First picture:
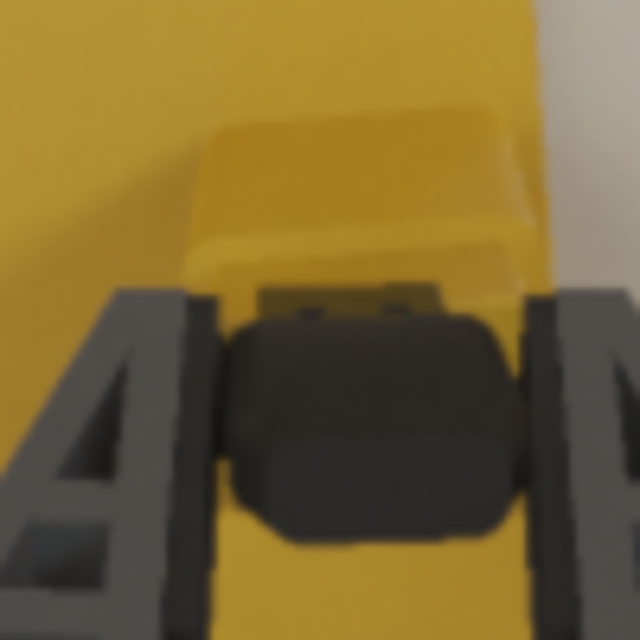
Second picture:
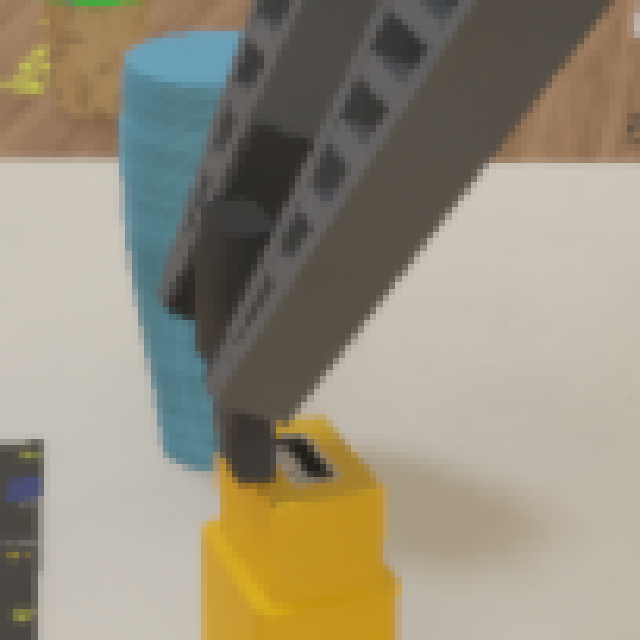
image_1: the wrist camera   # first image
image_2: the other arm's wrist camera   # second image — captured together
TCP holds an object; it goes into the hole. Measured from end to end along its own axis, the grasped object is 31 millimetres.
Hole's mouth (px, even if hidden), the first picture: [373, 409]
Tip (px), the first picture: [347, 315]
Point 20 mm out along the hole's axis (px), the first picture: [381, 529]
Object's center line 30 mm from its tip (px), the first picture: [387, 486]
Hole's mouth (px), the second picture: [300, 458]
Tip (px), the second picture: [245, 465]
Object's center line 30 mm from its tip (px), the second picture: [238, 222]
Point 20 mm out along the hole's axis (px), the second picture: [301, 304]
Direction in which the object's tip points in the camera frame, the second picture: [-0.03, 0.96, 0.29]
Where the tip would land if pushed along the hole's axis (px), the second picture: [245, 472]
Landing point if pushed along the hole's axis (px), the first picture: [347, 310]
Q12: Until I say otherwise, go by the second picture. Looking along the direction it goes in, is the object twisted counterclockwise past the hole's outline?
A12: No.
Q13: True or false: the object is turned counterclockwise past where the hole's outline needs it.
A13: False
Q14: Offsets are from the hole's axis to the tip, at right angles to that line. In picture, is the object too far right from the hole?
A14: No
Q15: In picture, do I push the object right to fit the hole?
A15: Yes
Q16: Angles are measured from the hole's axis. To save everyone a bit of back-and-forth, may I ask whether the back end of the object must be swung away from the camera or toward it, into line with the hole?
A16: Toward
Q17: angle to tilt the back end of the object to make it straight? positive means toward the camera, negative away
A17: +3.2°
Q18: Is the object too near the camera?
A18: Yes
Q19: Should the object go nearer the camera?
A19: No
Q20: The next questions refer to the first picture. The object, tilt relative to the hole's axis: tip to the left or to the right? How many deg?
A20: Left, 3.5 deg
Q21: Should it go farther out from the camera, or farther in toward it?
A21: Farther out from the camera, 7.1 mm.
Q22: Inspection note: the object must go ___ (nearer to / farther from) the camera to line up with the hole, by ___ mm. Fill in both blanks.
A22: Farther from, 7.1 mm
